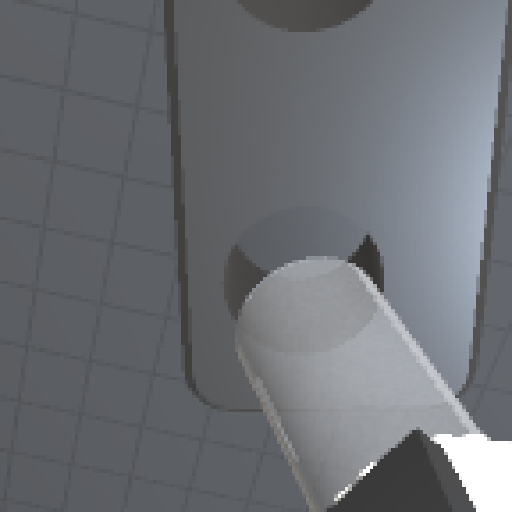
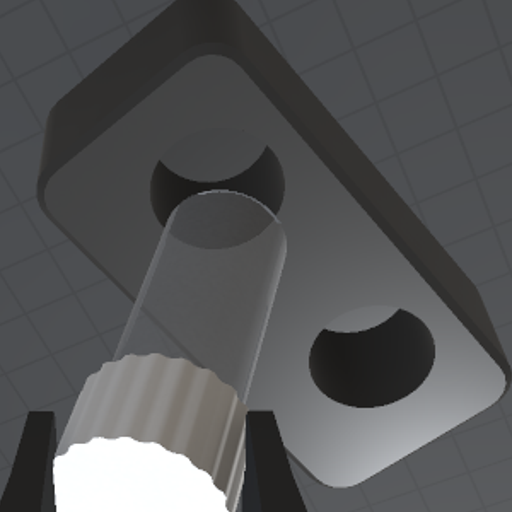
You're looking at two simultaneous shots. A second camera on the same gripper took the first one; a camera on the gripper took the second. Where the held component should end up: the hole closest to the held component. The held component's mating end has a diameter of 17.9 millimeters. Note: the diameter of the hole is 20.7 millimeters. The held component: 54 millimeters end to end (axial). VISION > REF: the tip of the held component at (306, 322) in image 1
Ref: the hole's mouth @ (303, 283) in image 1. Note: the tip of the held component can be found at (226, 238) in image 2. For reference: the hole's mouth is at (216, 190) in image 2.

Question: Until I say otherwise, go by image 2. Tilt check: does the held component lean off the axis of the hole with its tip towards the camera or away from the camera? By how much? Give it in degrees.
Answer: Towards, 5 degrees

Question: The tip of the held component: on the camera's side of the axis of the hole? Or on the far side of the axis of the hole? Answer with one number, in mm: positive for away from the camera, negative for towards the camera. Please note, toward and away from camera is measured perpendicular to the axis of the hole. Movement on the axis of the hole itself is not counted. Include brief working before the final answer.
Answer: Image 2: tip at (226, 238), hole at (216, 190)
Image 1: tip at (306, 322), hole at (303, 283)
Let g be the gap along the axis, d the offset away from image 2's camera, and s the offset to the right in image 2
s ≈ 0.6 mm
In image 2 it looks 7.0 mm out along the axis: 0.45 g + 0.89 d = 7.0
In image 1 it looks 4.6 mm out along the axis: 0.42 g - 0.73 d - 0.53 s = 4.6
Solving: g = 13.5 mm, d = 1.0 mm
Final answer: 1.0

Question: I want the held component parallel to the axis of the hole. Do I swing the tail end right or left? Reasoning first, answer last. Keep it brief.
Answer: Tip at (226, 238)
50 mm back along its center line: (145, 481)
If it were straight, that would be at (250, 449)
The difference has a component of 109.8 px left
At about 8.61 px/mm, that's 109.8 / 8.61 = 12.8 mm
Its tail end leans asin(12.8 / 50) = 15° that way, so its tip points right
Final answer: Right
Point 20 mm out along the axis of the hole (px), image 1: (307, 358)
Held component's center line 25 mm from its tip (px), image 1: (377, 442)
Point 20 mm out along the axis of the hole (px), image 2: (223, 254)
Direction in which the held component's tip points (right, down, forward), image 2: [0.30, -0.67, 0.68]
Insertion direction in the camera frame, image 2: [0.07, -0.59, 0.81]
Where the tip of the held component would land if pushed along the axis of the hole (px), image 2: (221, 196)
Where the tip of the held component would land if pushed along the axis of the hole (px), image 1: (303, 274)

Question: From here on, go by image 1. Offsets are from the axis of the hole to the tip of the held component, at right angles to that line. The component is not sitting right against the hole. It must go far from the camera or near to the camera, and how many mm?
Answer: Far from the camera, by 1.3 mm.

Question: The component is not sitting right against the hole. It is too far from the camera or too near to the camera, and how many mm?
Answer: Too near to the camera, by 1.3 mm.
